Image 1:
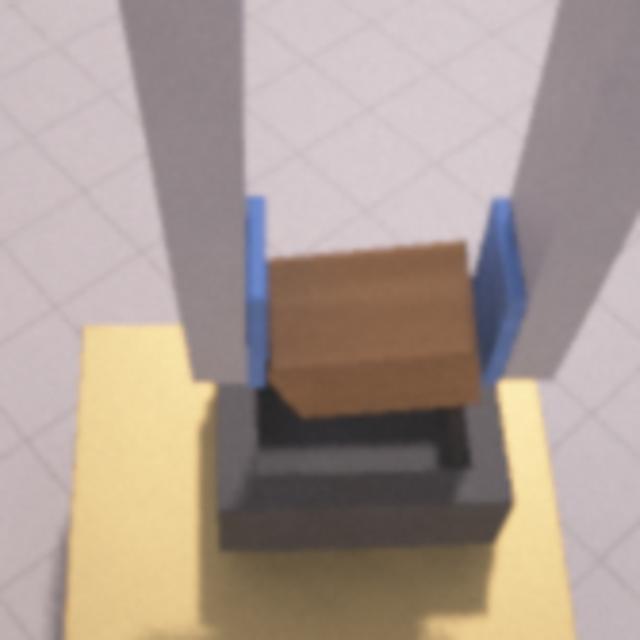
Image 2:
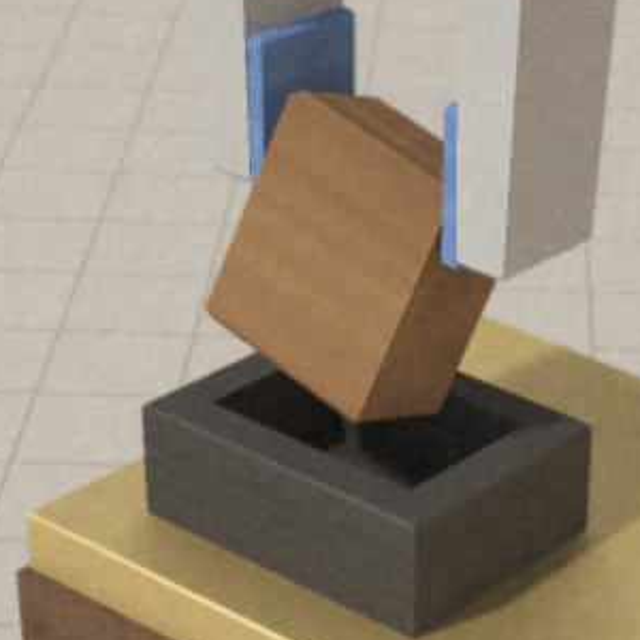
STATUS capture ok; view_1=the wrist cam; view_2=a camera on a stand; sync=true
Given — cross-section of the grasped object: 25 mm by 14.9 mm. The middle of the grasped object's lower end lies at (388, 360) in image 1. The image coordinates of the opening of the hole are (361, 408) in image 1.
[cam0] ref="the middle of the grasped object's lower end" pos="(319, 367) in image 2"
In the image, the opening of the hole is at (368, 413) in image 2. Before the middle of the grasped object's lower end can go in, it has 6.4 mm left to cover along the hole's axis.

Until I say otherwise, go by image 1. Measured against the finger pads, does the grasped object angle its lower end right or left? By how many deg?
12° right
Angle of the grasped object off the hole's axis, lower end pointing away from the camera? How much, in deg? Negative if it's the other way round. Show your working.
Lower end at (388, 360)
20 mm back along its center line: (374, 325)
If it were straight, that would be at (404, 277)
The difference has a component of 45.8 px towards the camera
At about 6.44 px/mm, that's 45.8 / 6.44 = 7.1 mm
Its rear end leans asin(7.1 / 20) = 21° that way, so its lower end points away from the camera
Final answer: 21
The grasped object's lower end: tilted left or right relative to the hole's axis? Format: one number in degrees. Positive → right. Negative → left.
8
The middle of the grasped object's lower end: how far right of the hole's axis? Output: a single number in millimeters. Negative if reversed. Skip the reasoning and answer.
2.7
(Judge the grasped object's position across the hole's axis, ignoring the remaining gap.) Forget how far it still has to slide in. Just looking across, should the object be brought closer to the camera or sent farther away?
closer
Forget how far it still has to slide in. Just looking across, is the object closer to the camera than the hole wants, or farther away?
farther away
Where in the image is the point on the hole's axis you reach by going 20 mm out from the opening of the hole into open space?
(373, 332)
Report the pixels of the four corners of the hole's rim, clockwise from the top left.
(253, 350), (456, 347), (472, 468), (256, 474)
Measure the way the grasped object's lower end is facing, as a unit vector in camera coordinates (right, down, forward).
[0.20, 0.25, 0.95]
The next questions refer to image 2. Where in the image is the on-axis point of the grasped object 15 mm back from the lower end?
(367, 253)
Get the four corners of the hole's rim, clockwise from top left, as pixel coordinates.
(211, 402), (330, 344), (525, 424), (409, 490)
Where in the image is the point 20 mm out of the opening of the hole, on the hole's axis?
(368, 257)
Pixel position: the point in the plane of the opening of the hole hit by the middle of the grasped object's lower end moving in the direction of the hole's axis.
(319, 416)
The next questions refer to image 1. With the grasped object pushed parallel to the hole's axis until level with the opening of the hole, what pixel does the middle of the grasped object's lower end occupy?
(384, 383)
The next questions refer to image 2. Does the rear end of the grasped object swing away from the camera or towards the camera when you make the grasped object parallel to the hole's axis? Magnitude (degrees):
6° towards
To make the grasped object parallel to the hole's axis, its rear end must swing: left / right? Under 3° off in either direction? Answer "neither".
left
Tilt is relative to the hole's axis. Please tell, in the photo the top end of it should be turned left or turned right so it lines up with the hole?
left
